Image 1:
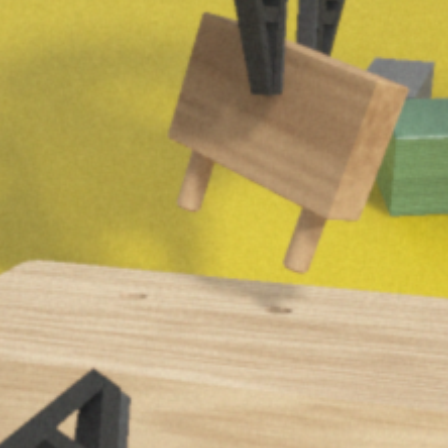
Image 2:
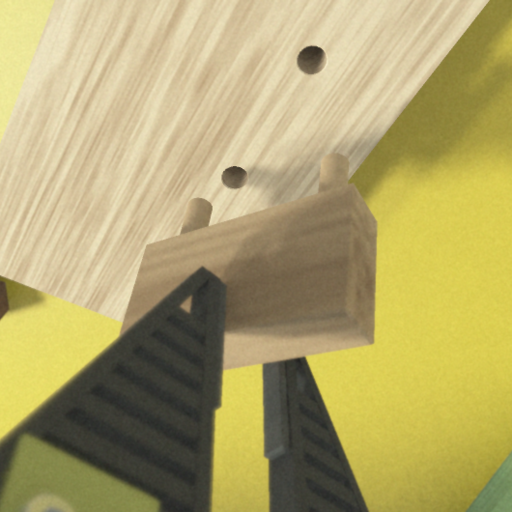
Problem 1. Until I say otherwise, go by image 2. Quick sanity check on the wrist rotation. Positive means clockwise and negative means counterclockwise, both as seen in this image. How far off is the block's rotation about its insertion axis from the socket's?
29.9°
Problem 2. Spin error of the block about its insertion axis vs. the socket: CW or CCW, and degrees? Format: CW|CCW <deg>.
CW 29.9
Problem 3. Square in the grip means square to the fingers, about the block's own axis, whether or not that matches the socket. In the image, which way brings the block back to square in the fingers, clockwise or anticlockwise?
anticlockwise
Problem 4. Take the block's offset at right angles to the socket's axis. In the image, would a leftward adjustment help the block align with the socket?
No
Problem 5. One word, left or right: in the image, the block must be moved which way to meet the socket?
right
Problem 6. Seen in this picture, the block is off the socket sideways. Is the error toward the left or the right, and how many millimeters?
Toward the left, 2.0 mm
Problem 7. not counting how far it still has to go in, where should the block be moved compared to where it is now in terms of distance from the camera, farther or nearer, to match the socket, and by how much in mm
nearer, 6.5 mm
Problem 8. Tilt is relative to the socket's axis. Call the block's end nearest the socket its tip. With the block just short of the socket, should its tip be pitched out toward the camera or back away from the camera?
Back away from the camera
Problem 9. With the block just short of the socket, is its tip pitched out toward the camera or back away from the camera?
Out toward the camera
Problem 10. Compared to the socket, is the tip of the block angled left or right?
Right.
